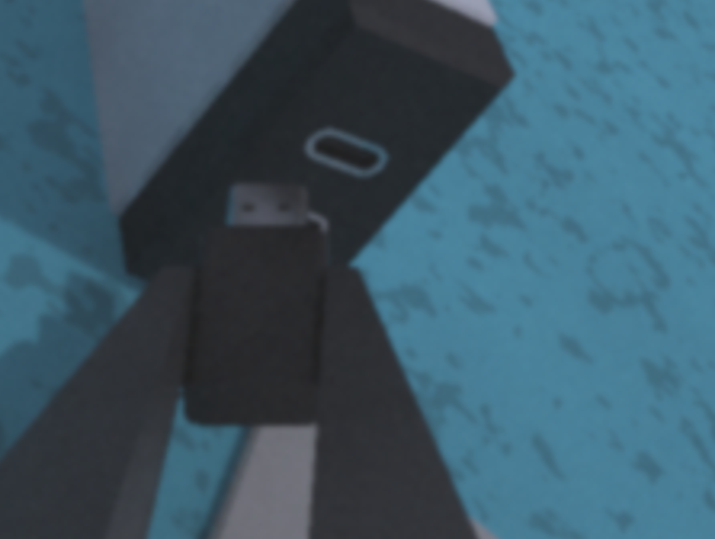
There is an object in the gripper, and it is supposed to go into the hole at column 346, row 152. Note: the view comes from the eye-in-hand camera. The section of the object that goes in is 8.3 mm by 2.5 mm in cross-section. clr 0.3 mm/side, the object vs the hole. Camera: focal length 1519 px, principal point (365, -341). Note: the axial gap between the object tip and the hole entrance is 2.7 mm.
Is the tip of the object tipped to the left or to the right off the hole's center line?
Right

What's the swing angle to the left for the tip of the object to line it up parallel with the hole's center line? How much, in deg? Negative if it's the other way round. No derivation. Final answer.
+13.7

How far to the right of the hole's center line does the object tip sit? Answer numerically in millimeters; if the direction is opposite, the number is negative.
-9.0

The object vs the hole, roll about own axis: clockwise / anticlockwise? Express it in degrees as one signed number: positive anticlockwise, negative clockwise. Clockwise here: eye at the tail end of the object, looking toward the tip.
+37.5

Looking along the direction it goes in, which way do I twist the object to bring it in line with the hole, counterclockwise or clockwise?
Twist it 37.5° clockwise.

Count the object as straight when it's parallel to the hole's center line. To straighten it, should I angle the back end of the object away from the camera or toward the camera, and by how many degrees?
Away from the camera, 3.1 degrees
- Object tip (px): (268, 191)
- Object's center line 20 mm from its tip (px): (256, 356)
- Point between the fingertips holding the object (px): (261, 294)
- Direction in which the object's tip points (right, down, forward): [0.00, -0.47, 0.88]
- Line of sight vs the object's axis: 47.1°
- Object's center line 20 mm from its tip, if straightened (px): (308, 352)
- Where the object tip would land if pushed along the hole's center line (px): (264, 171)
